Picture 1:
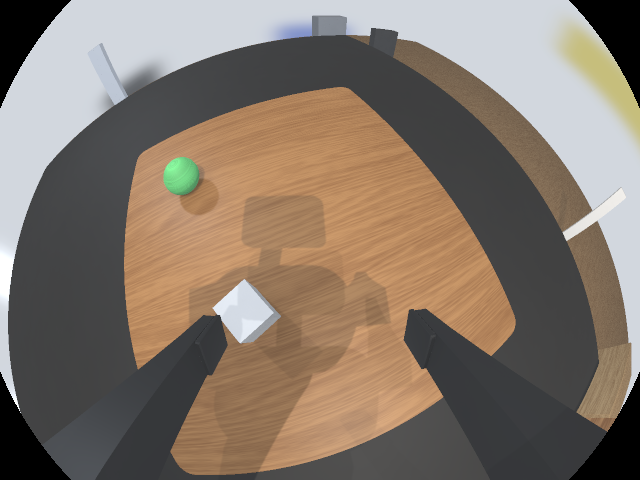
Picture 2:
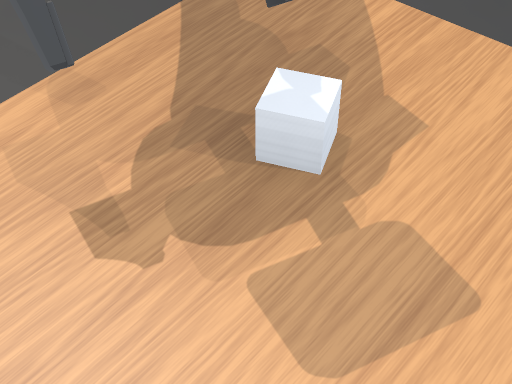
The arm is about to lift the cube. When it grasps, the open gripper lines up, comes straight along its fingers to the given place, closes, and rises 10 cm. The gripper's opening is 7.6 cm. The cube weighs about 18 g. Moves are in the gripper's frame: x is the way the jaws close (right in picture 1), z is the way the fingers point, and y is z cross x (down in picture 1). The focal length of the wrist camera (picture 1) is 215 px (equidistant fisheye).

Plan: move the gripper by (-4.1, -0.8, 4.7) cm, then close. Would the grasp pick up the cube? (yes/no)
no

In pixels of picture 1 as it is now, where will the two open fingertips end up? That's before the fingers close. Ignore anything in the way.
(192, 274) and (308, 274)
